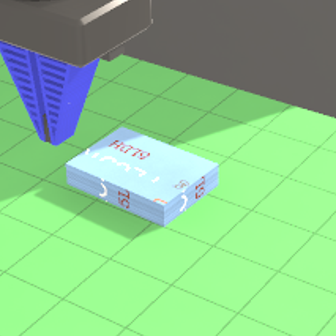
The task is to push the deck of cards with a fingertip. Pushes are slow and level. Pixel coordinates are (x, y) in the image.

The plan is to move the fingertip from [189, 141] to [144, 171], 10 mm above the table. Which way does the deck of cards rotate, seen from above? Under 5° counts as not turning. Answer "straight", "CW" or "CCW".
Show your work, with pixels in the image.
In the image, it goes mostly left.
The center of mass is at [142, 174].
The push's line passes through the center of mass.
Pushing left, through the center of mass, slides it with almost no turn.
Answer: straight
